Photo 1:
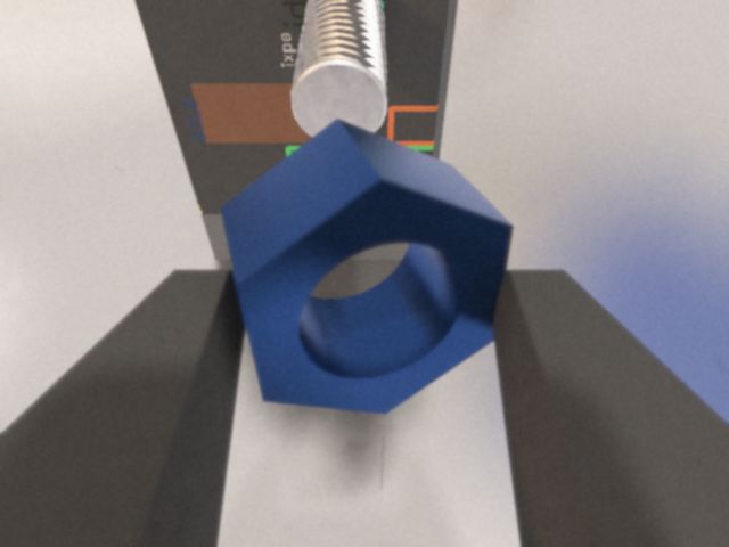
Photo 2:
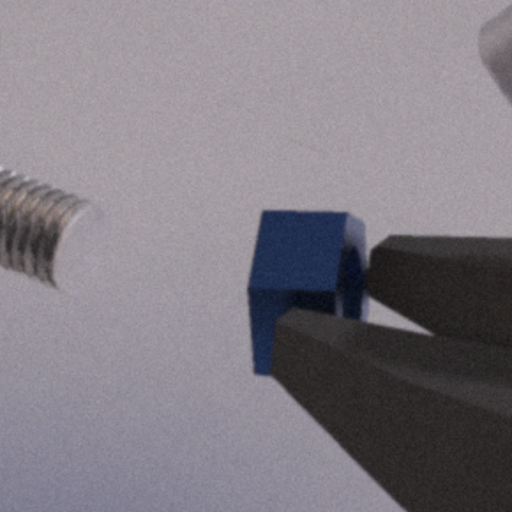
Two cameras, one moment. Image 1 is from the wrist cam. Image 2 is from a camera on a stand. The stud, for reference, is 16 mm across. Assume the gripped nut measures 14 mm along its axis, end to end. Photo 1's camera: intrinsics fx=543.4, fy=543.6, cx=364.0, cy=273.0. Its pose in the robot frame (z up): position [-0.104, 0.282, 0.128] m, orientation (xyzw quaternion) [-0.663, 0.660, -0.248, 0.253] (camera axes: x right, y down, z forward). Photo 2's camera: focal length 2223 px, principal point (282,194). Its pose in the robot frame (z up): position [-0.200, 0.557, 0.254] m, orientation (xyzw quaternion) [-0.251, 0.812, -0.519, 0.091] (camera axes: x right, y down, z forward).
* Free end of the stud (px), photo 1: (339,106)
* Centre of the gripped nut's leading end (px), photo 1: (345,241)
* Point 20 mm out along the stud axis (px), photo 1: (333,187)
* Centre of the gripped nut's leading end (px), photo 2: (268,295)
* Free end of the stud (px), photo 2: (84,249)
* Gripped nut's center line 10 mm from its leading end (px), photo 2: (330,298)
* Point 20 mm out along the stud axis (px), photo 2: (187,290)
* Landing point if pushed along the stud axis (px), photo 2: (93,227)
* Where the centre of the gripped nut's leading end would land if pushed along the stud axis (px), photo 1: (351,88)
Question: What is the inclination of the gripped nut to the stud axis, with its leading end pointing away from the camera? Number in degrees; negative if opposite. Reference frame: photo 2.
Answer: -10
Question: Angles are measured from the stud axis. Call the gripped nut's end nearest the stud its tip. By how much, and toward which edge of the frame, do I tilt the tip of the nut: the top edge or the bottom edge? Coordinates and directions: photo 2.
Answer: 19° toward the top edge
